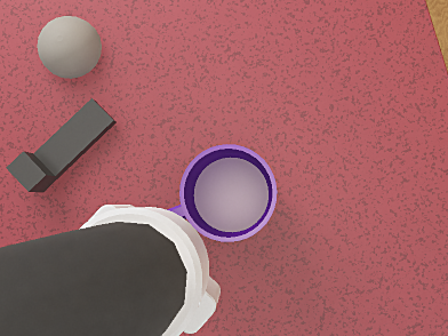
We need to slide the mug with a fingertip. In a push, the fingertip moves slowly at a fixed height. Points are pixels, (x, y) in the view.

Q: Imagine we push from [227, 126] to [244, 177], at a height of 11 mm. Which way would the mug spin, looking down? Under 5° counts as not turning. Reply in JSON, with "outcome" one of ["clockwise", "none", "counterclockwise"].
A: {"outcome": "clockwise"}
